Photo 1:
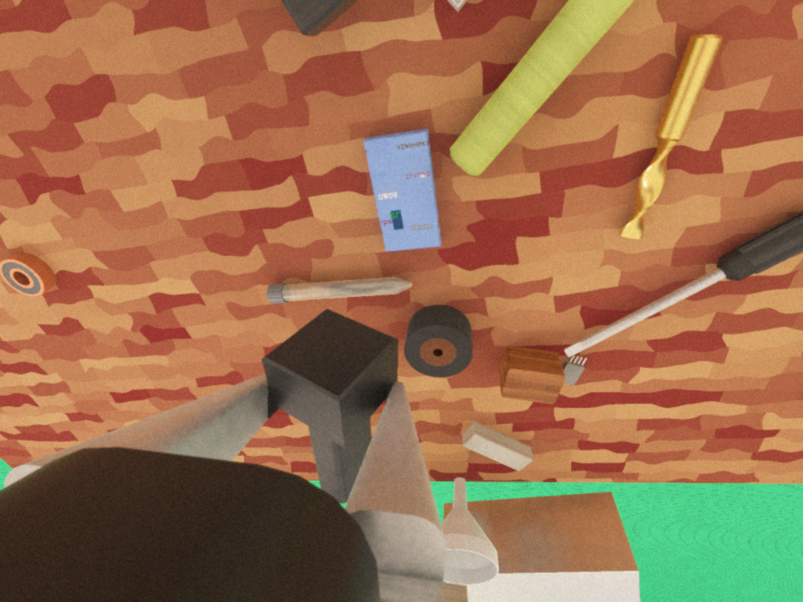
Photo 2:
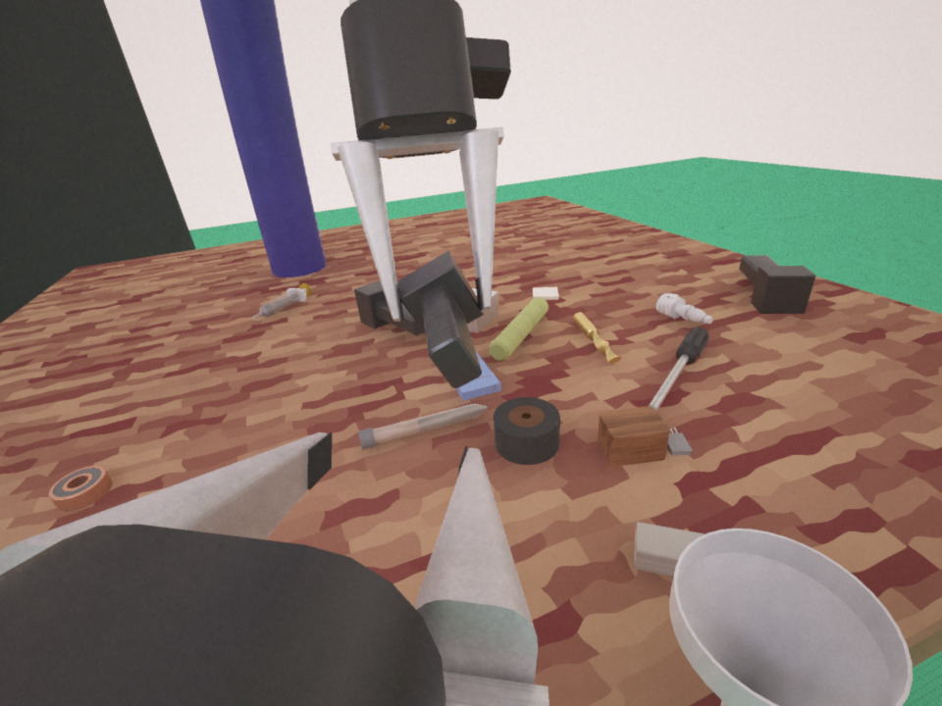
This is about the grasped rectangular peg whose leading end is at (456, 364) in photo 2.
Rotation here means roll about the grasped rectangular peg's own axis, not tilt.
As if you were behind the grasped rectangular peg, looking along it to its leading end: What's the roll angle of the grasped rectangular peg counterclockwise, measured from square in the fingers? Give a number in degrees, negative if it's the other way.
-25

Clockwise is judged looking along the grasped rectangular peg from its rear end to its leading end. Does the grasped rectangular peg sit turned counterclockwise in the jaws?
no

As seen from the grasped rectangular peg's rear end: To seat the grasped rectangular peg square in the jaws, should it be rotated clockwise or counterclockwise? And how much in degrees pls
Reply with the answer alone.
counterclockwise, 25°

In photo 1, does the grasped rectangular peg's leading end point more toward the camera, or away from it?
away
